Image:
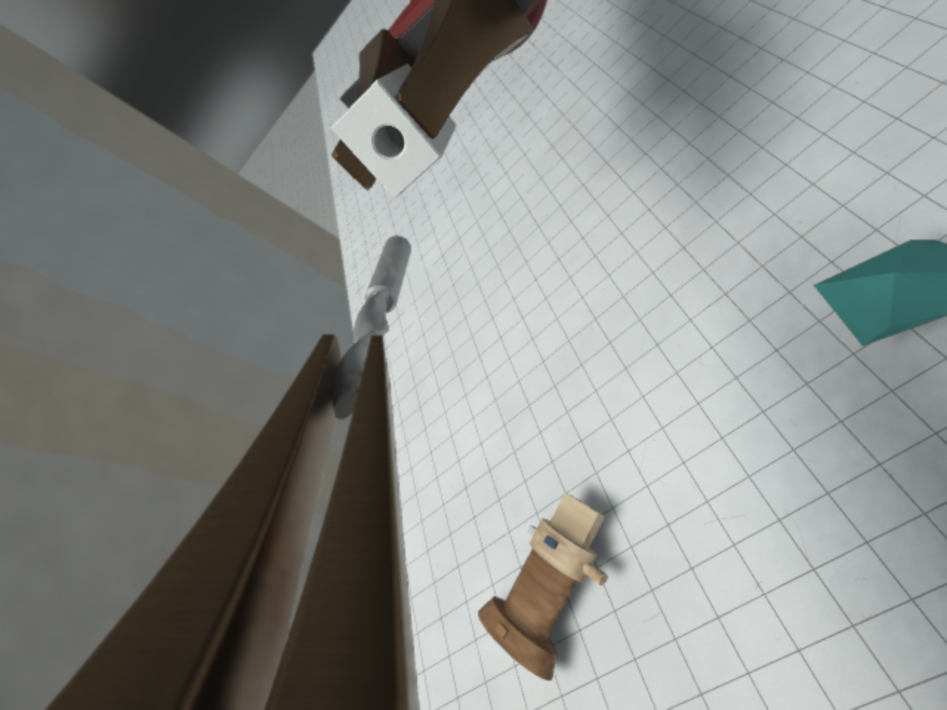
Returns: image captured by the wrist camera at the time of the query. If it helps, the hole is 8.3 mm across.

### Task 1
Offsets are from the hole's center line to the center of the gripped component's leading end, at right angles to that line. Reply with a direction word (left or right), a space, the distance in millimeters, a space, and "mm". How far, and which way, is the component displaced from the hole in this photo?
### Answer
right 1 mm
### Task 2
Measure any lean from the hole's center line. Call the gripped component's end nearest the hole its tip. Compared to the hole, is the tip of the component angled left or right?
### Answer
Left.
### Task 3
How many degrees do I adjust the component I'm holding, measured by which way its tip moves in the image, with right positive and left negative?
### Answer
2°
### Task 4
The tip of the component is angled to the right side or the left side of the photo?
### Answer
It is angled to the left side.
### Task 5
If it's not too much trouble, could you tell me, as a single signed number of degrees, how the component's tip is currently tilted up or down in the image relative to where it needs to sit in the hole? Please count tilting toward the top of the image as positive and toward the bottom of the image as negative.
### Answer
+3°
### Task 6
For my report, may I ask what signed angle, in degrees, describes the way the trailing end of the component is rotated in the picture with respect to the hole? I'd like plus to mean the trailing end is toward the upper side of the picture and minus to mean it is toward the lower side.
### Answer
-3°
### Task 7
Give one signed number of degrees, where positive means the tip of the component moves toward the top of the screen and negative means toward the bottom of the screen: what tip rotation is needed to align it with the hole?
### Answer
-3
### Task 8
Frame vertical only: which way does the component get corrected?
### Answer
Toward the top
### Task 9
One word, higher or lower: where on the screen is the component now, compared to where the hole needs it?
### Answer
lower
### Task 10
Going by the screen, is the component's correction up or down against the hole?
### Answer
The correction is up on the screen.
